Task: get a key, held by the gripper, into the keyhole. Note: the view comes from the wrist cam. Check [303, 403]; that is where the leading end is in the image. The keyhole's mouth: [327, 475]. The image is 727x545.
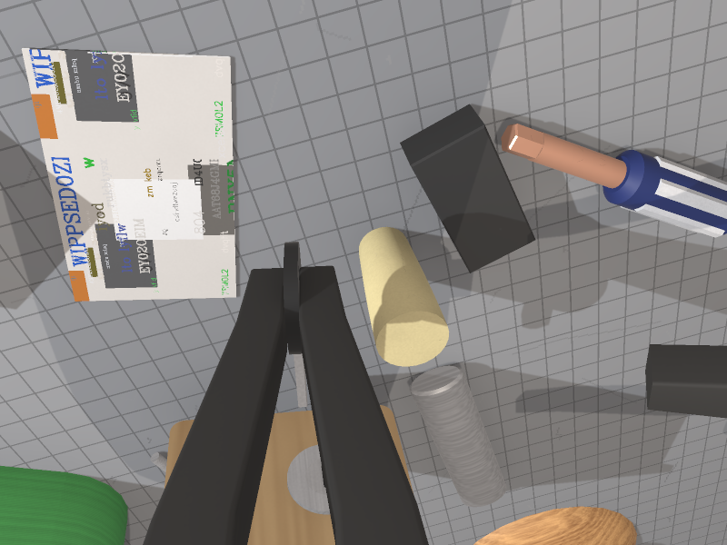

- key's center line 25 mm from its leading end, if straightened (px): [304, 338]
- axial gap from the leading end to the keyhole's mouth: 33 mm
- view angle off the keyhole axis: 36 degrees
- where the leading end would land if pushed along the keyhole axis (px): [302, 474]
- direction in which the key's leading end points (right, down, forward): [0.00, 0.79, 0.62]
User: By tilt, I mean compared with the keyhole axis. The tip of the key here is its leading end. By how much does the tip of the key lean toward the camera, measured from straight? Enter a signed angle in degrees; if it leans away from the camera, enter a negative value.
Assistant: -2°
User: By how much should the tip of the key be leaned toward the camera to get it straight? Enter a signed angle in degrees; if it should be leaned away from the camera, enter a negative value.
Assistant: 2°
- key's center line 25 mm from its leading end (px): [297, 340]
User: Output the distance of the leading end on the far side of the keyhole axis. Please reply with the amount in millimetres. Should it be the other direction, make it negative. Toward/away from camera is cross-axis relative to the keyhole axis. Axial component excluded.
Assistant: 0
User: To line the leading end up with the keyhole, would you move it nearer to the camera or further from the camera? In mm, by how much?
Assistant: 0 mm
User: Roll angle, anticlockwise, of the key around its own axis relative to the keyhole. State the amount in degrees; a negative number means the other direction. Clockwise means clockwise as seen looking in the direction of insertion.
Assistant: -5
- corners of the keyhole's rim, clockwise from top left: [321, 465], [330, 464], [333, 486], [324, 487]
